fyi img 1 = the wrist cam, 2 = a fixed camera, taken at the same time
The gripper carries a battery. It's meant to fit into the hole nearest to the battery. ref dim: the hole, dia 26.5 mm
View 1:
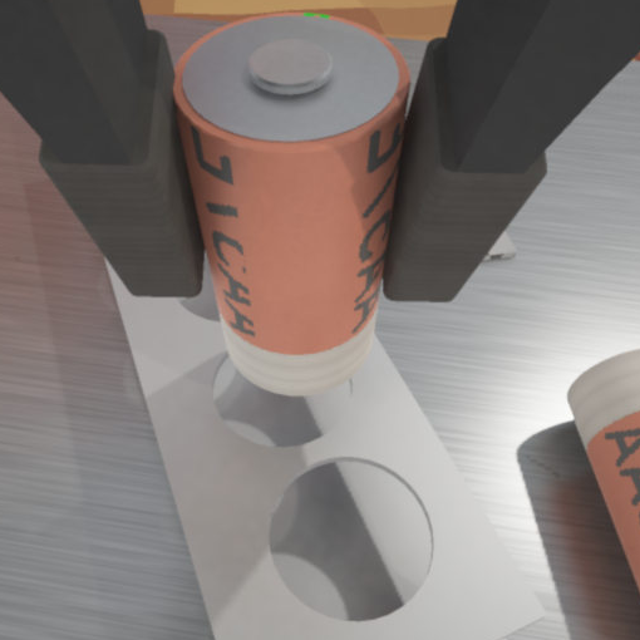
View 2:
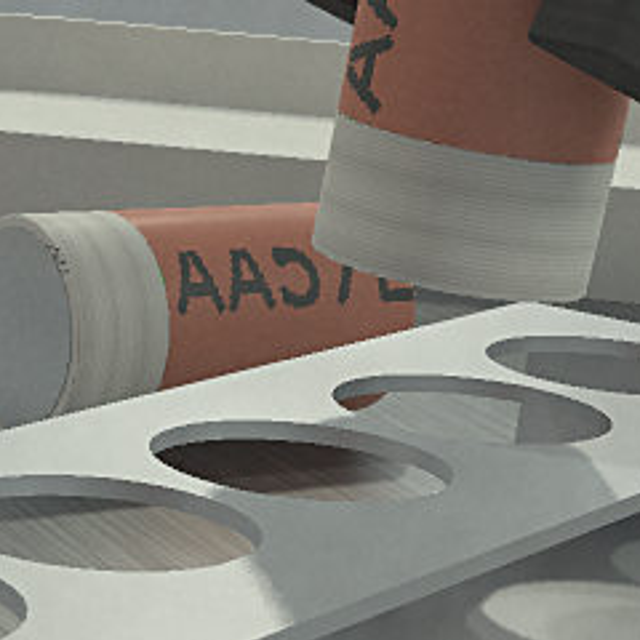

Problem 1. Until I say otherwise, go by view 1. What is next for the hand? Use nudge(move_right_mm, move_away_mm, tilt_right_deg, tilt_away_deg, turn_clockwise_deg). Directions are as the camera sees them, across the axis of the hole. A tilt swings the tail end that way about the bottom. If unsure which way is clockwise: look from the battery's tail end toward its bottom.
nudge(-2.9, -2.7, 2, 4, 0)
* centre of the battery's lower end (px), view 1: [299, 331]
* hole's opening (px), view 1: [282, 384]
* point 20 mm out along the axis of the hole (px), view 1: [282, 316]
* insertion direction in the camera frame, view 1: [-0.03, 0.63, 0.77]
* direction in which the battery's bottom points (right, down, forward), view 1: [0.01, 0.58, 0.82]
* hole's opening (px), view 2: [471, 407]
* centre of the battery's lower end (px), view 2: [447, 270]
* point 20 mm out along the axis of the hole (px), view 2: [500, 197]
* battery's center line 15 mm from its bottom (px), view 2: [481, 110]
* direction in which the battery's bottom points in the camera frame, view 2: [-0.15, 0.93, 0.34]
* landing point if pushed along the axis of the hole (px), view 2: [429, 401]
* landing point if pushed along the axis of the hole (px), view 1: [297, 372]
